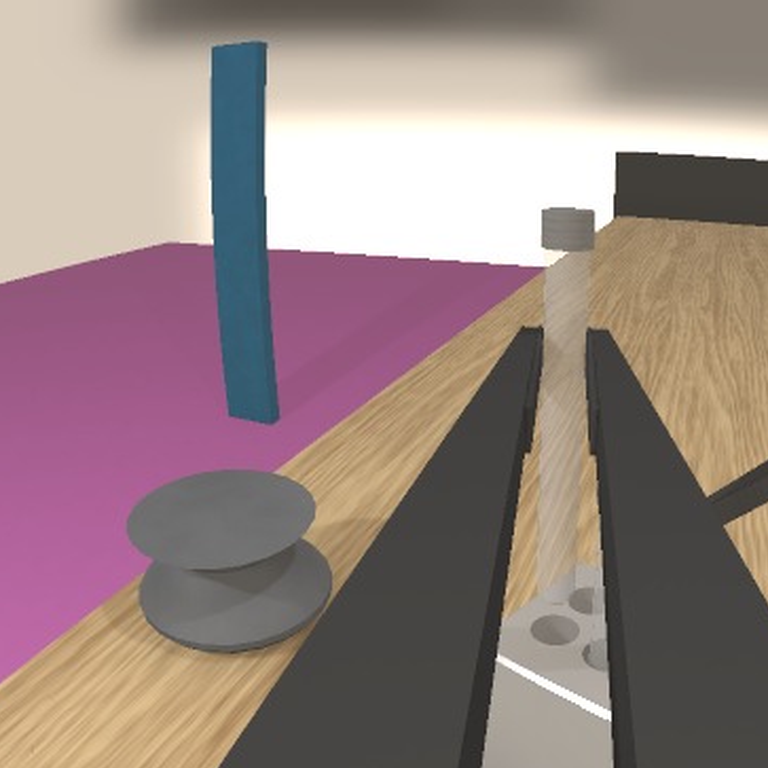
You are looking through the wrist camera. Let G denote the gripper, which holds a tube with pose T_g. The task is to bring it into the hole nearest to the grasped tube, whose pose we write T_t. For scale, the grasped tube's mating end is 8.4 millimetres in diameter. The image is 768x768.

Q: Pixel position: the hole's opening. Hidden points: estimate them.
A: (555, 629)

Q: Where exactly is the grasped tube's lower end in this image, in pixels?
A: (555, 601)

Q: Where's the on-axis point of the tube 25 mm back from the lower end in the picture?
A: (558, 508)

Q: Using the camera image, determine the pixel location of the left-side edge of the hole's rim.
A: (530, 628)

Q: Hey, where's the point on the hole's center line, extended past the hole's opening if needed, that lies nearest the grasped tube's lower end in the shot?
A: (556, 593)

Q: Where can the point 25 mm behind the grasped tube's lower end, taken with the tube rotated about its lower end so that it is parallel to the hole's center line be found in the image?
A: (559, 508)

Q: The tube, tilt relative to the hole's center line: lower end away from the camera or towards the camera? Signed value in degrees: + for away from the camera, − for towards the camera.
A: 0

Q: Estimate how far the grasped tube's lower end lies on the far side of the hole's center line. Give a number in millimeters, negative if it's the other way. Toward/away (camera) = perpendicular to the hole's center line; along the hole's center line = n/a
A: -3.1

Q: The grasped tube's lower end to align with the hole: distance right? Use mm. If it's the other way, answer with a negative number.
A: 0.2
